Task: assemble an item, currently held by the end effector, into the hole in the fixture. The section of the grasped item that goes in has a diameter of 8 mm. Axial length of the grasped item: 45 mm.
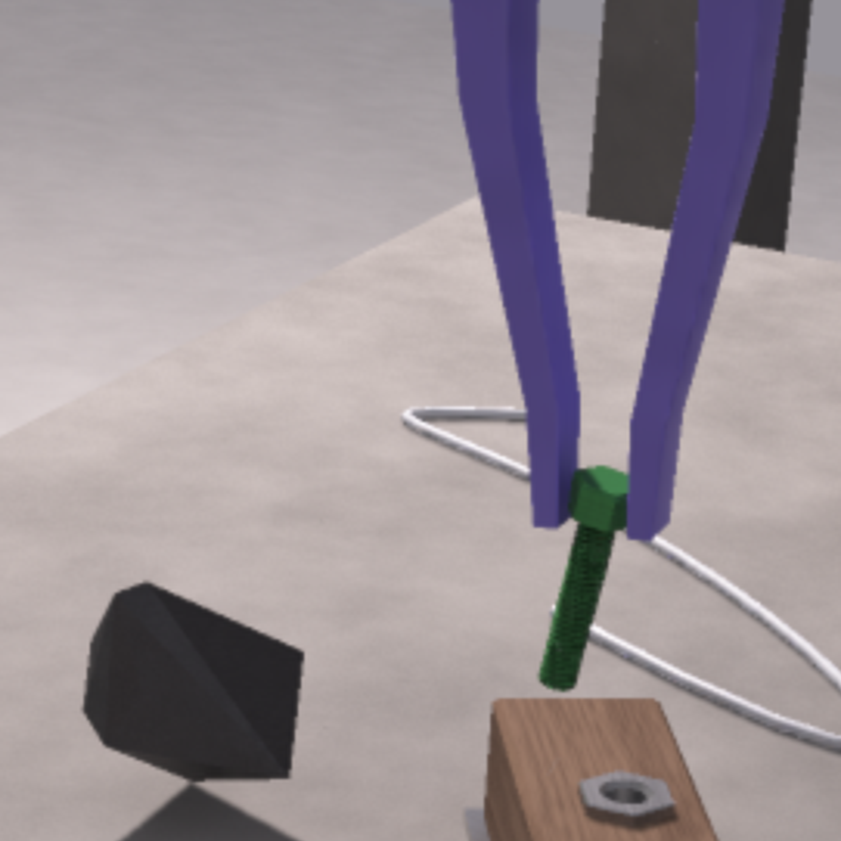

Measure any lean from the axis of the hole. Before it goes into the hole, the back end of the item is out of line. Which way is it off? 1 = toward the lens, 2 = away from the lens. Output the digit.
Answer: 1
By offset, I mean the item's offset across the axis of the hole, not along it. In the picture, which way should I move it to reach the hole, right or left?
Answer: right
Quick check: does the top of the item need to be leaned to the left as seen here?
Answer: Yes.
